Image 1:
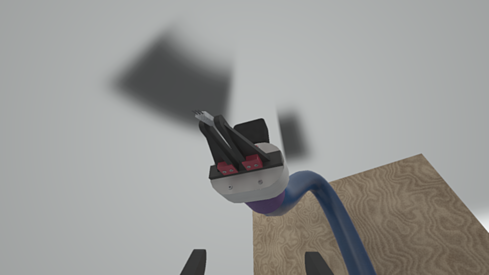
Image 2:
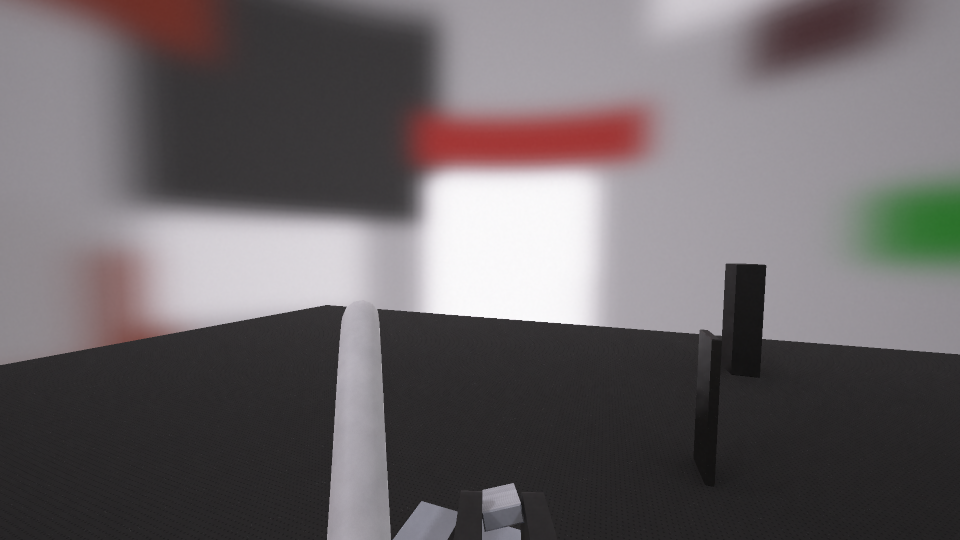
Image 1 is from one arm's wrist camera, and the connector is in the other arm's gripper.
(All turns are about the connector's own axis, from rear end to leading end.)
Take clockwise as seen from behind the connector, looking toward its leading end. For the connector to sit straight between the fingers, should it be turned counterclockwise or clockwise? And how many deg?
12° clockwise

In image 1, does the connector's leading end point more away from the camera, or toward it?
Toward

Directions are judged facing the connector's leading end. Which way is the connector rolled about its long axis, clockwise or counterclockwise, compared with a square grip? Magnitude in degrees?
12° clockwise
